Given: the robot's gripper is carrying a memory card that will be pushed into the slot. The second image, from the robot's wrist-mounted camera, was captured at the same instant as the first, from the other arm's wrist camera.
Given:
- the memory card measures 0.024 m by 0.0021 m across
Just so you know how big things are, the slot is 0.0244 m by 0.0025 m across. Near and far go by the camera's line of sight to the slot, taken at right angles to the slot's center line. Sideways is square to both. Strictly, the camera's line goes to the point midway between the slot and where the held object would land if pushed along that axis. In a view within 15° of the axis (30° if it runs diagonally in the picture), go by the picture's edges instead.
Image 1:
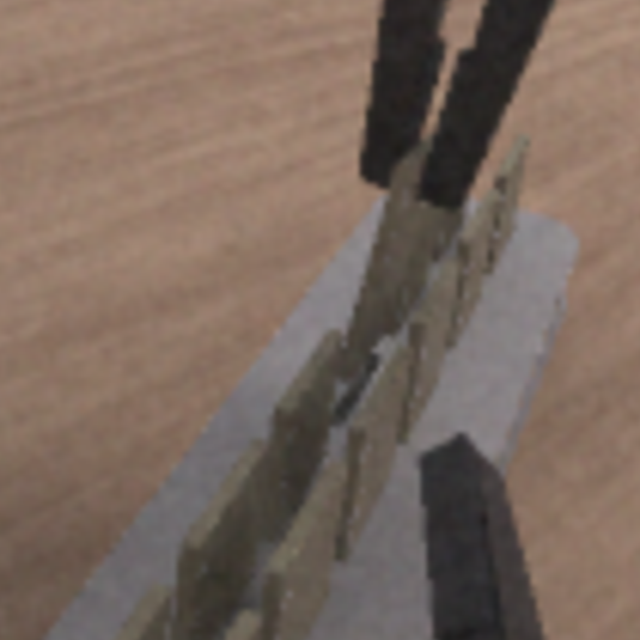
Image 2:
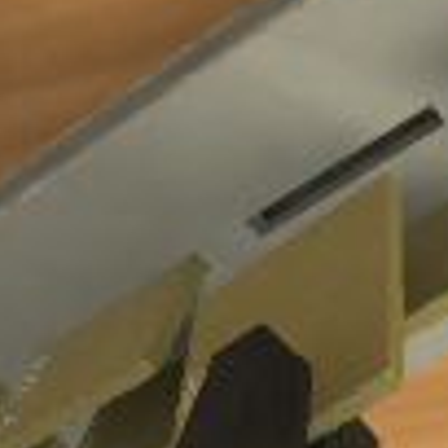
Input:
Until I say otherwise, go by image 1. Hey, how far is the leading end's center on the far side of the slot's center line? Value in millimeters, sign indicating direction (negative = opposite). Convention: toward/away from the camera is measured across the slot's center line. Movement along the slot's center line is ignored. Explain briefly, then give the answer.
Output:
Image 1: leading end at (361, 354), slot at (356, 389)
Image 2: leading end at (297, 243), slot at (342, 173)
Let g be the gap along the axis, d the offset away from image 1's camera, and s the offset to the right in image 1
s ≈ 0.0 mm
In image 1 it looks 5.0 mm out along the axis: 0.87 g + 0.49 d = 5.0
In image 2 it looks 7.9 mm out along the axis: 0.51 g - 0.8 d + 0.32 s = 7.9
Solving: g = 8.3 mm, d = -4.6 mm
Answer: -4.6

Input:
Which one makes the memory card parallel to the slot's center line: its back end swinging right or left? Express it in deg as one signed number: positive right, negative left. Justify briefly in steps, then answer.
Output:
Leading end at (361, 354)
30 mm back along its center line: (418, 161)
If it were straight, that would be at (391, 163)
The difference has a component of 26.5 px right
At about 7.25 px/mm, that's 26.5 / 7.25 = 3.7 mm
Its back end leans asin(3.7 / 30) = 7° that way, so its leading end points left
Answer: -7

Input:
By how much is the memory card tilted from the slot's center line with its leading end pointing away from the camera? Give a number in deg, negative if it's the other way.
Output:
-6
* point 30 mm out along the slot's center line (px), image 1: (384, 205)
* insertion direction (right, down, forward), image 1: [-0.14, 0.93, 0.35]
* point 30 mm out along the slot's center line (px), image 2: (277, 344)
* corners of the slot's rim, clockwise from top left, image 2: (245, 220), (431, 104), (446, 123), (260, 238)
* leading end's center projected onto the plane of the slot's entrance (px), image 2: (314, 201)
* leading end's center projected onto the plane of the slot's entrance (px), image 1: (353, 404)

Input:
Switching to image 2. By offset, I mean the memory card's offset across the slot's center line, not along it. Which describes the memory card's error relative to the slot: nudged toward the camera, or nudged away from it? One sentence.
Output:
It's nudged away from the camera.
